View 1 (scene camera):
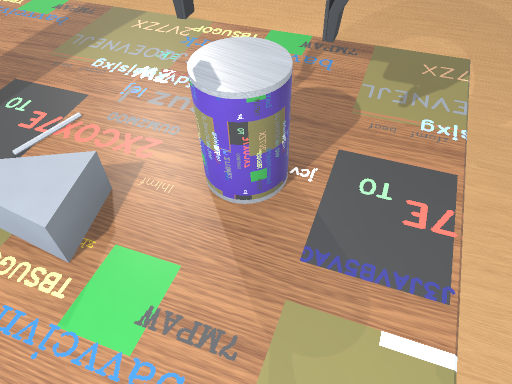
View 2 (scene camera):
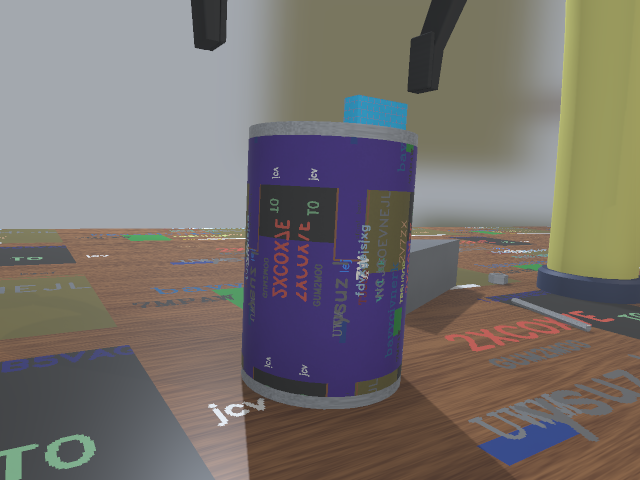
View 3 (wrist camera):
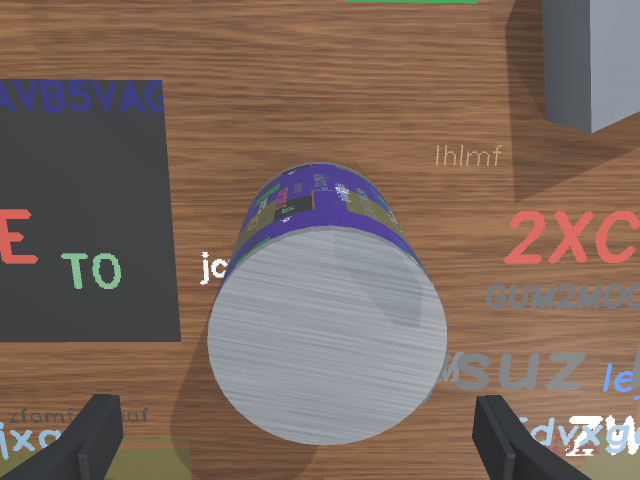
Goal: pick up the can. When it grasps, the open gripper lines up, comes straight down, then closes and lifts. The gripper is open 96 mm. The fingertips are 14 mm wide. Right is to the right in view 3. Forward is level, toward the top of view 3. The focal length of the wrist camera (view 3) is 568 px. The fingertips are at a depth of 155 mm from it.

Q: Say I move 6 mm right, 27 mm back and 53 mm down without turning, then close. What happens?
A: It slips out as the fingers close.

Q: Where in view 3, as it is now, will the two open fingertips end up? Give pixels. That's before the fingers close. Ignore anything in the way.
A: [189, 391] and [444, 392]

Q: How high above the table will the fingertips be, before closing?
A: 81 mm
